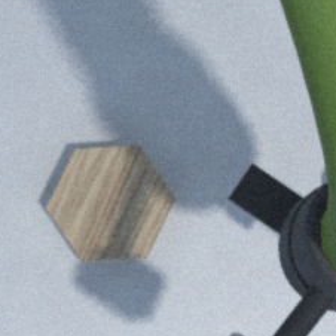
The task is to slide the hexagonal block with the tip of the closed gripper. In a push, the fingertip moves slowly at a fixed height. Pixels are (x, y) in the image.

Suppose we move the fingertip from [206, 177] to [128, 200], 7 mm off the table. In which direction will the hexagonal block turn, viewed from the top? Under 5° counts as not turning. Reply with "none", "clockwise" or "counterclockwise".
none
